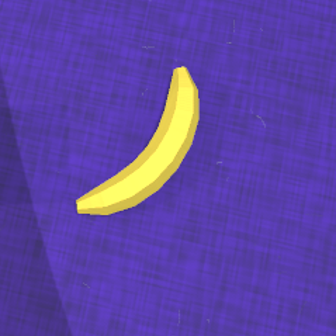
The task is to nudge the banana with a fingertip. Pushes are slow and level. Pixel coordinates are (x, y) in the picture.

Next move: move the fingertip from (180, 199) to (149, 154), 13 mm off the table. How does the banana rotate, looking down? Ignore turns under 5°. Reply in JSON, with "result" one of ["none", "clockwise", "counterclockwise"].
{"result": "clockwise"}
